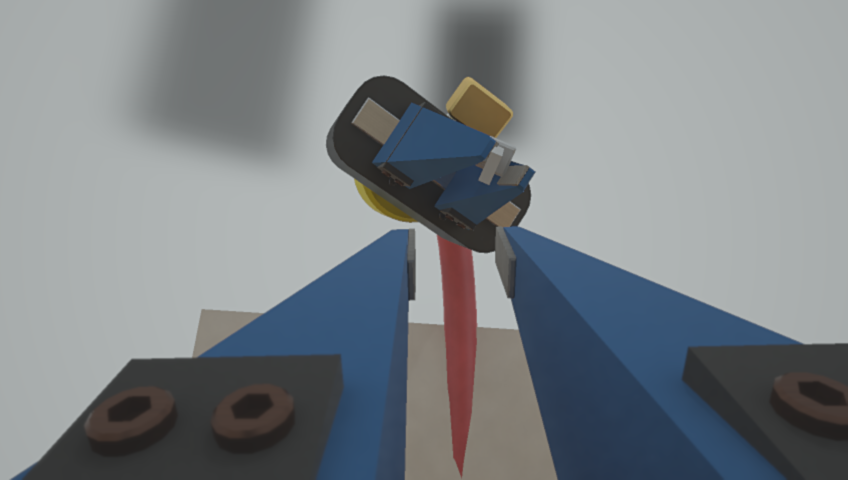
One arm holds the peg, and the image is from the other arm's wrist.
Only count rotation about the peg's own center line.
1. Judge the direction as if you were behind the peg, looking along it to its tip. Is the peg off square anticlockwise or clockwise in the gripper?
clockwise
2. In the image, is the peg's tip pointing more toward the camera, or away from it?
toward
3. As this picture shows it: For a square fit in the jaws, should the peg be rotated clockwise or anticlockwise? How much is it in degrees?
clockwise, 14 degrees
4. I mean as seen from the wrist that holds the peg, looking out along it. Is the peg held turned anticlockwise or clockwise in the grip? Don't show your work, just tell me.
clockwise
